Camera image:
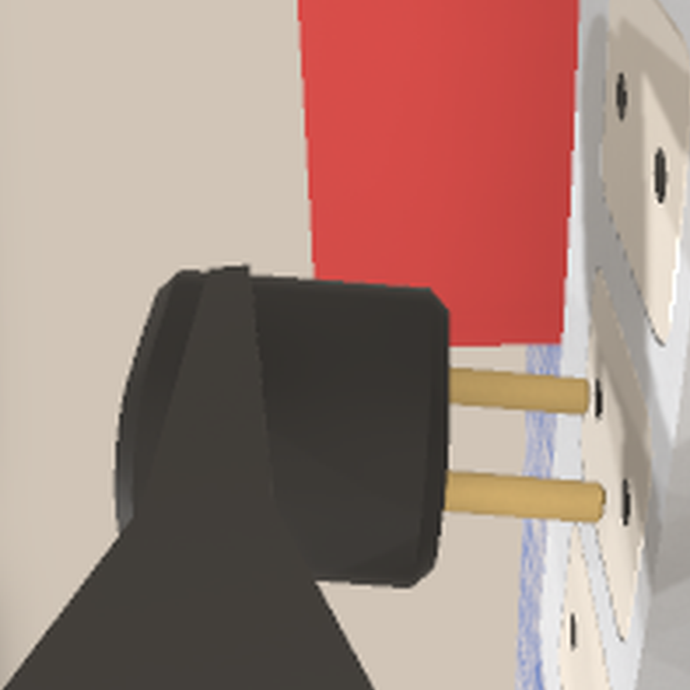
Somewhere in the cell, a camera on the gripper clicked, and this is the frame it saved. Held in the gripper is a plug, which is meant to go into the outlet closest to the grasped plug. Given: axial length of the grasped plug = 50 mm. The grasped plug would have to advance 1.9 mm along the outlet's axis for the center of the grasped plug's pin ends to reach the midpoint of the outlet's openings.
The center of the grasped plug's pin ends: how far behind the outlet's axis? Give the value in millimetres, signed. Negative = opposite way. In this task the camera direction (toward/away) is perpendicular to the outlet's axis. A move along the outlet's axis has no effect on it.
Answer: -0.3

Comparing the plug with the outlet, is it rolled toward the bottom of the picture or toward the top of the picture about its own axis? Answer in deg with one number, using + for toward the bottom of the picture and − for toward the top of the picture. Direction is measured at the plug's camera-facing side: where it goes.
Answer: 1

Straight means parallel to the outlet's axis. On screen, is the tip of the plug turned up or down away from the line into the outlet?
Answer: down
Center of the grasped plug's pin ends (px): (594, 447)
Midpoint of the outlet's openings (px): (611, 448)
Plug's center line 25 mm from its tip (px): (370, 429)
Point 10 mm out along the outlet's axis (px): (522, 450)
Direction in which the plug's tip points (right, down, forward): [0.99, 0.08, -0.07]
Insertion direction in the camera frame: [1.00, -0.02, -0.07]
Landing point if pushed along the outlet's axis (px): (611, 447)
